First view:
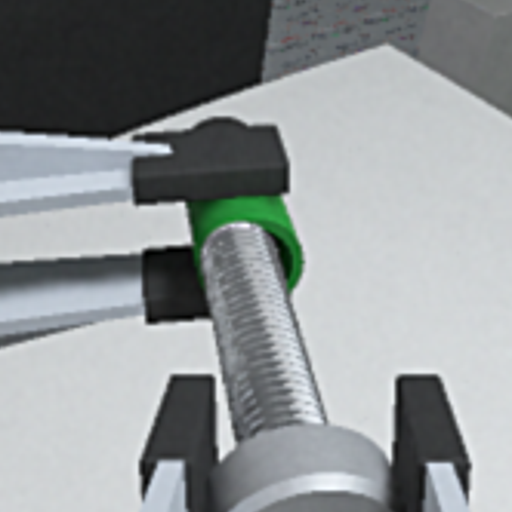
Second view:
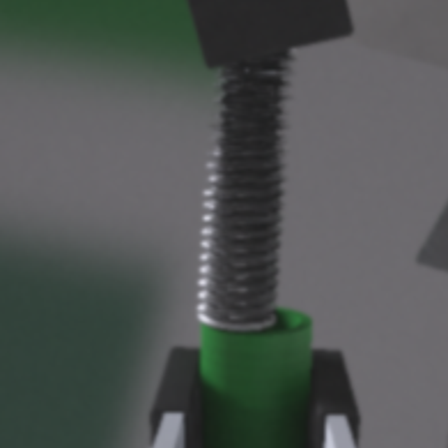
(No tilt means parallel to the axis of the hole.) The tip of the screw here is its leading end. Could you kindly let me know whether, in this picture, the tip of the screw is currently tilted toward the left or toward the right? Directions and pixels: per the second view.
The tip is tilted toward the left.

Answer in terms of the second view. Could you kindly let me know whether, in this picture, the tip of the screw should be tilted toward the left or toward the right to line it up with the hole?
The tip should be tilted toward the right.

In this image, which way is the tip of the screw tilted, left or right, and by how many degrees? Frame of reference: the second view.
Left, 3 degrees

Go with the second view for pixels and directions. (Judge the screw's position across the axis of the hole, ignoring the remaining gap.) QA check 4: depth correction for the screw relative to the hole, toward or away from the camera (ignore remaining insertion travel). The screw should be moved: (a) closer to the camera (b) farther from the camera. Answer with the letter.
b

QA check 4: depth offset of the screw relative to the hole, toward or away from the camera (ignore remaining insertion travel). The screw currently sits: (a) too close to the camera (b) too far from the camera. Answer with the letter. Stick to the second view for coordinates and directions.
a

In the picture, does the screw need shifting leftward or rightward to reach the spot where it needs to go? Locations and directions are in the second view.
It needs shifting rightward.

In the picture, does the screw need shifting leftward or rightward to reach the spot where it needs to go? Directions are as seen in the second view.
It needs shifting rightward.
